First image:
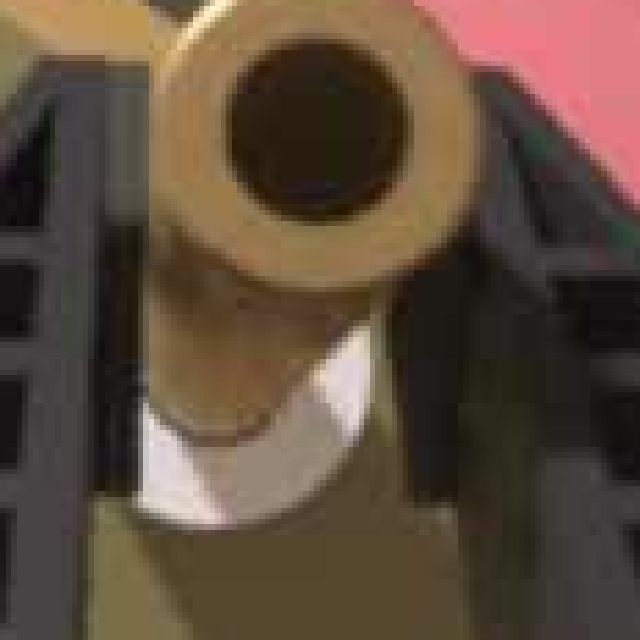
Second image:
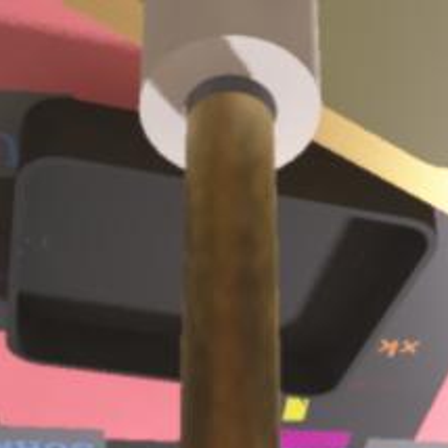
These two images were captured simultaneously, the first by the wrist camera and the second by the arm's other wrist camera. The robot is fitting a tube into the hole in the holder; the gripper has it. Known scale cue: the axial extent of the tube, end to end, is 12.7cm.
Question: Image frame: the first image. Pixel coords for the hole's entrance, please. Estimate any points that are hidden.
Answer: [217, 365]
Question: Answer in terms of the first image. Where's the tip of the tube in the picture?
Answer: [217, 360]
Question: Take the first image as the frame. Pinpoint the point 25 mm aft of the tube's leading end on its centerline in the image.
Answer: [227, 337]
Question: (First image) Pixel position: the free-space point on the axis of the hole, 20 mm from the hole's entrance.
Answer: [224, 348]
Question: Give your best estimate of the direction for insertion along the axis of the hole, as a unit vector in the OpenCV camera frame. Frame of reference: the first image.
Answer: [-0.01, 0.27, 0.96]
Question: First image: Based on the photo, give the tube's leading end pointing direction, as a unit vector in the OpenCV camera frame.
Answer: [0.00, 0.27, 0.96]
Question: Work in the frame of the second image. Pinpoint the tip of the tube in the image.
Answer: [230, 127]
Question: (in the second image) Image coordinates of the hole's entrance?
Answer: [230, 112]
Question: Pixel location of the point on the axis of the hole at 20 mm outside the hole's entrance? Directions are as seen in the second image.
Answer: [230, 223]
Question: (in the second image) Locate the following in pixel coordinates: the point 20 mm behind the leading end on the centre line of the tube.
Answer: [230, 239]
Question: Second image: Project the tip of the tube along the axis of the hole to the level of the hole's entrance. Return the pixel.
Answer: [230, 114]
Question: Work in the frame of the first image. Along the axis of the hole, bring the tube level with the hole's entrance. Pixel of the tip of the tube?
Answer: [217, 362]
